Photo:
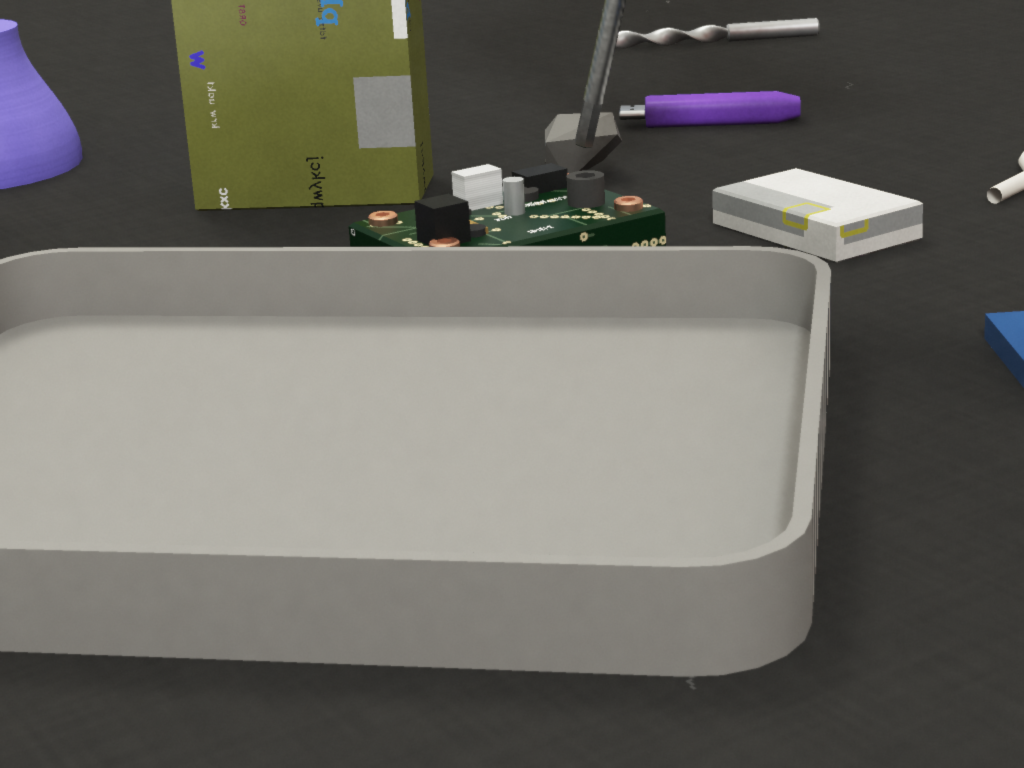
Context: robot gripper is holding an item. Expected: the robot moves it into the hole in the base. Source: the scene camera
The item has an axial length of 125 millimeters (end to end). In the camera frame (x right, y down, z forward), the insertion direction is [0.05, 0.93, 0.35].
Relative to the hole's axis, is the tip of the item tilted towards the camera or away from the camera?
Away
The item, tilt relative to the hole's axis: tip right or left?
Left
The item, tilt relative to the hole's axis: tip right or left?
Left
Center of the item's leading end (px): [583, 144]
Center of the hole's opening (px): [585, 175]
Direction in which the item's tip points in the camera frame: [-0.19, 0.86, 0.48]
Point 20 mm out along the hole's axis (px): [581, 82]
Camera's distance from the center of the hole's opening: 42.2 cm
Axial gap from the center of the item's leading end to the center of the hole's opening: 6.7 mm
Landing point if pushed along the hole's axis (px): [584, 175]
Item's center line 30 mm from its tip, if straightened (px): [577, 2]
